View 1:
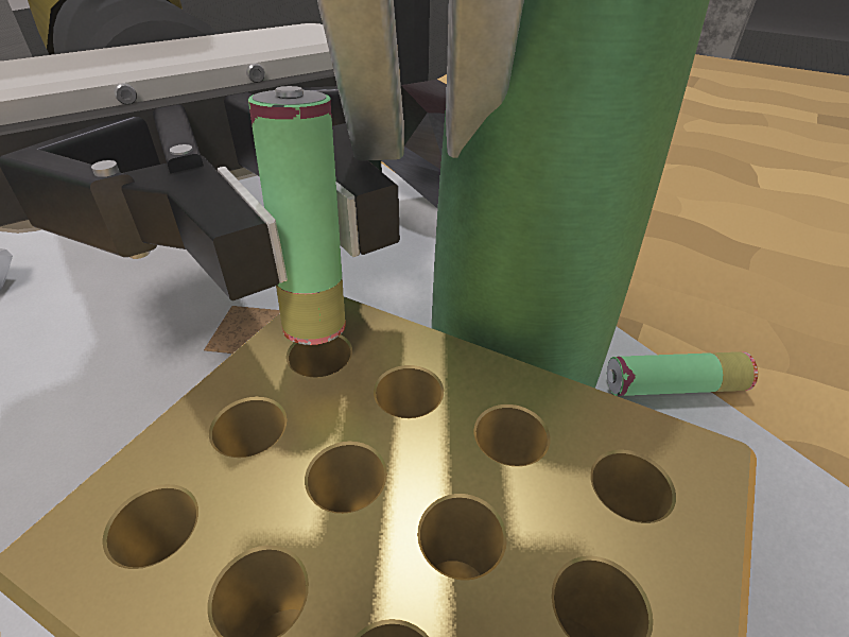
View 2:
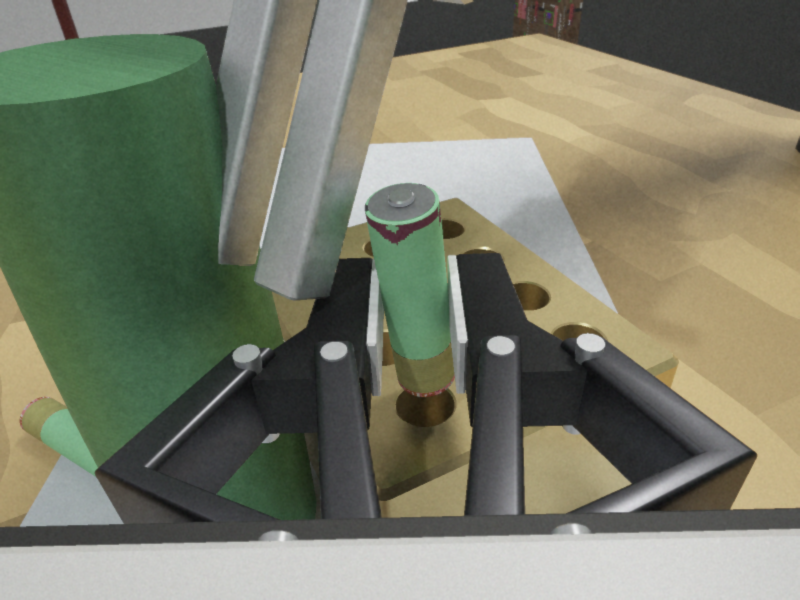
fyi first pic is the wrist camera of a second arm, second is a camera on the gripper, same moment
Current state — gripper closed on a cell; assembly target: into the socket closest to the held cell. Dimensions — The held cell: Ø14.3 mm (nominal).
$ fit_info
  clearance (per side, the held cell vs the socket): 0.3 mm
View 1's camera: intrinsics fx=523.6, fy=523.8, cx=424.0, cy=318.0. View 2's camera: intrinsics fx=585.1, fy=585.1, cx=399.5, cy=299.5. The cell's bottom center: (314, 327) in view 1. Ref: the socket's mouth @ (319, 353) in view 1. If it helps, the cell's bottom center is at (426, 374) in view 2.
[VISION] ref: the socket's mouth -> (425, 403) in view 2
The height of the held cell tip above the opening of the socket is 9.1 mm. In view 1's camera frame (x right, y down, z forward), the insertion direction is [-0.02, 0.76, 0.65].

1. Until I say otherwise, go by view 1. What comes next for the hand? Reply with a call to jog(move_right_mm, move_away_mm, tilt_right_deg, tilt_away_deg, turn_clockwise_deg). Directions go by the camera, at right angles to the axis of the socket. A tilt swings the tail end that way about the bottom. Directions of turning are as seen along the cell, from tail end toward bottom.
jog(0.2, 0.8, -3, -7, 0)
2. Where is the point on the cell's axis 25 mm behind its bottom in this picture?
(303, 226)
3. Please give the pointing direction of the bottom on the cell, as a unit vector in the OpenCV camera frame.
[-0.03, 0.83, 0.55]
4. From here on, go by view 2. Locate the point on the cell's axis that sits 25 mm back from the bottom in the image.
(415, 299)
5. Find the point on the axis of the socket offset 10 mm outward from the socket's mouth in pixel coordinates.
(424, 374)
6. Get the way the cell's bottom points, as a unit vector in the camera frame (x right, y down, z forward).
[0.12, 0.74, 0.66]
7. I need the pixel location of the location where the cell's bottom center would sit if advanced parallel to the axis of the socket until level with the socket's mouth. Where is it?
(426, 400)
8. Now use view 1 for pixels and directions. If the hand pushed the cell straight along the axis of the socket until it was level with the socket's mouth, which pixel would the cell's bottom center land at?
(319, 355)
